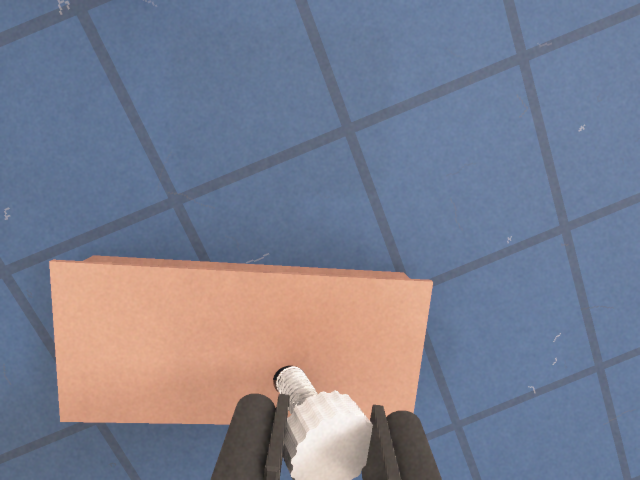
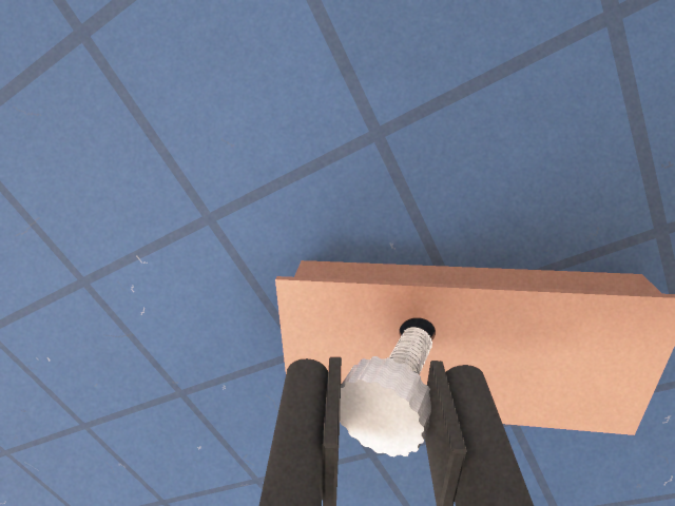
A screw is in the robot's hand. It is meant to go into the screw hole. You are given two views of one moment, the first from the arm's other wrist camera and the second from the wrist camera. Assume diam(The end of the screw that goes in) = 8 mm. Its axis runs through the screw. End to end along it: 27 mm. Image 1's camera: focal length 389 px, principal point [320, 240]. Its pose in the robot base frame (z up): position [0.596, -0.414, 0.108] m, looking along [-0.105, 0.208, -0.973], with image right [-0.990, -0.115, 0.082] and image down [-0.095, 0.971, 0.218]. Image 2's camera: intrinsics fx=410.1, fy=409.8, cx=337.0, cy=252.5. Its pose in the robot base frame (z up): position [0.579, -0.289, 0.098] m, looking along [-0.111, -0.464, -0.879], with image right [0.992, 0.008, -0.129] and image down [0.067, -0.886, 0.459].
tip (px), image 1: [290, 379]
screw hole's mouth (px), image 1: [289, 380]
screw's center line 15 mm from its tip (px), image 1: [311, 415]
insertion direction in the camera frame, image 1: [-0.08, -0.22, 0.97]
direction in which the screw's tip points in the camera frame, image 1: [-0.40, -0.24, 0.88]
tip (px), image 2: [417, 339]
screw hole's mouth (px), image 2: [417, 332]
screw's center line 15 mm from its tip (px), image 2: [397, 378]
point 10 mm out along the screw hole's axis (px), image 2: [419, 359]
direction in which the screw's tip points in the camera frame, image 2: [0.45, -0.41, 0.80]
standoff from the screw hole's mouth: 1.3 mm
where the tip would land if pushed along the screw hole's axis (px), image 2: [417, 336]
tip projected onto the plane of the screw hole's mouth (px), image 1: [290, 376]
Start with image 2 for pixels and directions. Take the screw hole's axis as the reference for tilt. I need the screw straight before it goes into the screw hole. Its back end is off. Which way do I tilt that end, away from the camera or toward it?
Away from the camera.
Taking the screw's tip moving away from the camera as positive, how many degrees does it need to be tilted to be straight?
-3°
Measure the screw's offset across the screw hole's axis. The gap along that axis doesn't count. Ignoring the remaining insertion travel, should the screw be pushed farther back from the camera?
No.
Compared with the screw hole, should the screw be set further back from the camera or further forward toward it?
Further forward
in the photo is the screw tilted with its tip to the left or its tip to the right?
right
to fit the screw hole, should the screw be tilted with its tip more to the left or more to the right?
left
